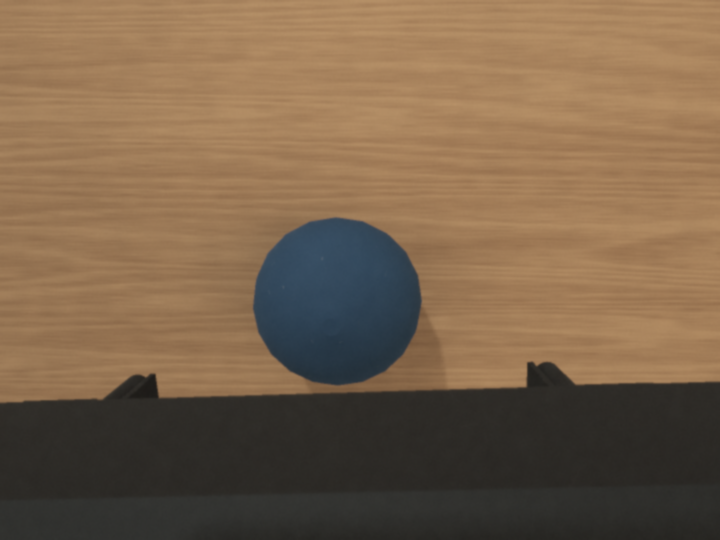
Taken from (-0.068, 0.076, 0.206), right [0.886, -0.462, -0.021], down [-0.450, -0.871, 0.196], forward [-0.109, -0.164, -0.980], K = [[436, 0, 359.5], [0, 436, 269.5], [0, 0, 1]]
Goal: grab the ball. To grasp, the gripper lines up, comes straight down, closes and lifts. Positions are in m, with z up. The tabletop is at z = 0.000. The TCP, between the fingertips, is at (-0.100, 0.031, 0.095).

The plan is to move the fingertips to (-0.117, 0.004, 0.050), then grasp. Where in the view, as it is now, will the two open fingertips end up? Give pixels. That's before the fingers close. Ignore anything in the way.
(213, 412) and (472, 404)

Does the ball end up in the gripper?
No.
